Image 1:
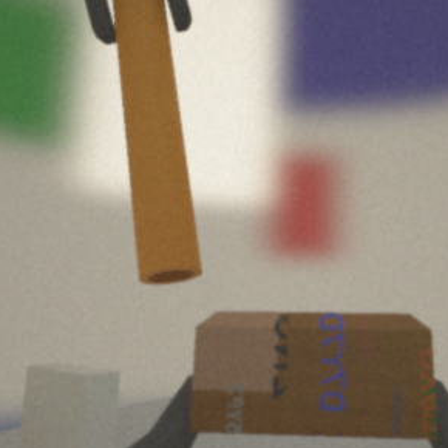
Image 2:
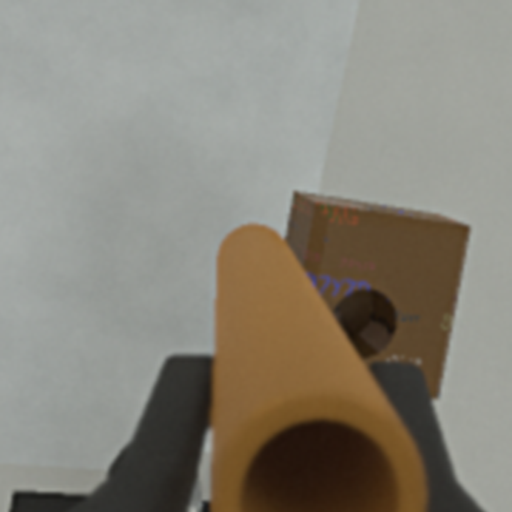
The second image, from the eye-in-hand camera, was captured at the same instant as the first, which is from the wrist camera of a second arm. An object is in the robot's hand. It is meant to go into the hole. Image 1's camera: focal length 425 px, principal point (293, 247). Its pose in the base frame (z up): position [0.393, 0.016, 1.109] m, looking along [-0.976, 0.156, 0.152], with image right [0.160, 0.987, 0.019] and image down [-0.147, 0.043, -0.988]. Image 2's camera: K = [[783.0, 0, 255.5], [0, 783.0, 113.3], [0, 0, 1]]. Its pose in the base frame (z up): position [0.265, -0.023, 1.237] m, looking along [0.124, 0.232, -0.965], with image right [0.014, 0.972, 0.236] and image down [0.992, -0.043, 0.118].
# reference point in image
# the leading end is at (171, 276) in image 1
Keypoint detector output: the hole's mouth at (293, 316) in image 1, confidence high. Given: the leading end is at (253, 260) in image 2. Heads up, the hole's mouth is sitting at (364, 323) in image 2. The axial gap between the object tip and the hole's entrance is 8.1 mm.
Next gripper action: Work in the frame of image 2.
Tilt the object's back end 11° to the right and 5° toward the bottom of the picture, pivoting on its leading end. Move the object 22.8 mm to the right and 14.9 mm toward the bottom of the picture. Then guide it straight in.

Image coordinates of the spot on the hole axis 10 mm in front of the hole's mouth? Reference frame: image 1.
(294, 258)

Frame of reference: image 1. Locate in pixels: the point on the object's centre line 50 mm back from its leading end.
(147, 68)

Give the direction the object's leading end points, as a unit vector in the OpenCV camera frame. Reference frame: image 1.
[0.19, 0.94, -0.27]

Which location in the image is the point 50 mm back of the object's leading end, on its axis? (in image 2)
(275, 338)

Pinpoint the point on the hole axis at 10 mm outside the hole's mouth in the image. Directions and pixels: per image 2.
(386, 342)

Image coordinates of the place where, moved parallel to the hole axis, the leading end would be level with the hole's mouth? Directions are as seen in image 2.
(242, 250)

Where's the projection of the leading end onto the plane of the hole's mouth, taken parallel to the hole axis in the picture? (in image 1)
(168, 317)

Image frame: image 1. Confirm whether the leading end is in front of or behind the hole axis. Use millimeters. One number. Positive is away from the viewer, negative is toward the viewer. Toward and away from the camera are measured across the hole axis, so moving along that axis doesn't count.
15.4

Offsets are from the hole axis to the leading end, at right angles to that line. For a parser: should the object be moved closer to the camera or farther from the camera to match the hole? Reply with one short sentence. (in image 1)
It should be moved closer to the camera.
